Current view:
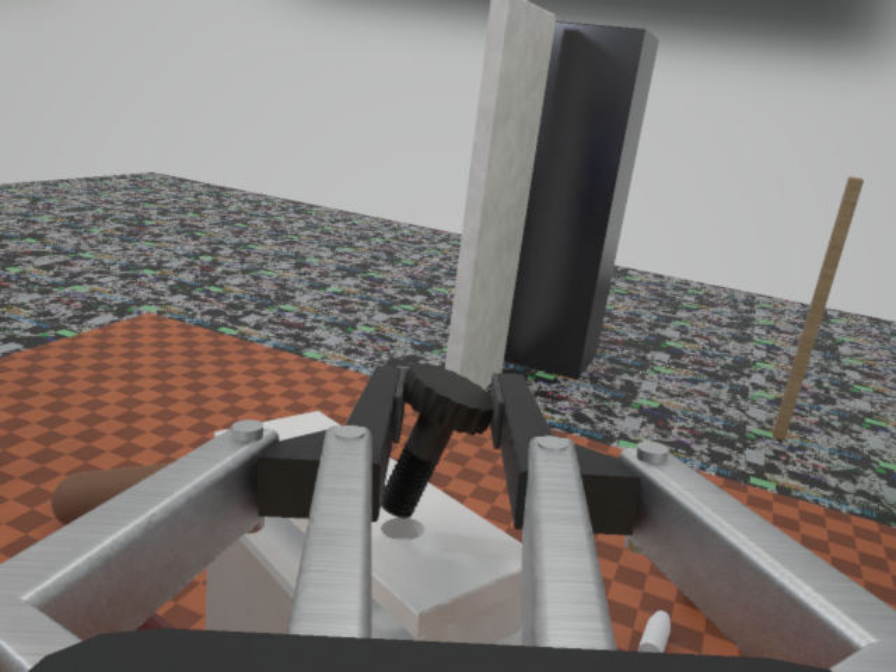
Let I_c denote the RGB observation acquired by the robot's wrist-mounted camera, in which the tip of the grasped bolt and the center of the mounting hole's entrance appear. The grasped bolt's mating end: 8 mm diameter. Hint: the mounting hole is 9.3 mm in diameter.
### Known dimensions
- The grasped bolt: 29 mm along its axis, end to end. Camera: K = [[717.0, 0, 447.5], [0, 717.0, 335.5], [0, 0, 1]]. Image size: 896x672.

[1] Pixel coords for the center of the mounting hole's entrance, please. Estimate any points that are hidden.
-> (402, 528)
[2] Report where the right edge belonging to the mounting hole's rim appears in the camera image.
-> (424, 529)
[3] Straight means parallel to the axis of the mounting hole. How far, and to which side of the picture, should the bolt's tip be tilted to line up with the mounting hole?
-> 21° to the right
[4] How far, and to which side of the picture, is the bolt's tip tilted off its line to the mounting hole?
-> 21° to the left
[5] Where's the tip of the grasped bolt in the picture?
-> (395, 507)
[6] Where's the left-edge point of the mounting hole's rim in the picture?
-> (381, 527)
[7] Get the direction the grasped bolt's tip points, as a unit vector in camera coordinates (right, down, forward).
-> [-0.42, 0.88, 0.22]
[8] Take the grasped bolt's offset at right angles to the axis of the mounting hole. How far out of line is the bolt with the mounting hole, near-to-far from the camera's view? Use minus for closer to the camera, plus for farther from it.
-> -2.1 mm
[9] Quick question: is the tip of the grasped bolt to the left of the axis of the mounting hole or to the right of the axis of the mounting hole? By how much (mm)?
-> 1.8 mm left
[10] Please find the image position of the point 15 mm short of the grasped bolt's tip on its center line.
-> (425, 446)
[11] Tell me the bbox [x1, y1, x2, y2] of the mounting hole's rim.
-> [381, 517, 424, 540]
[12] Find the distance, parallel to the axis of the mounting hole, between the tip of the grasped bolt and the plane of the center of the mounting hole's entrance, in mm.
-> 6.0 mm
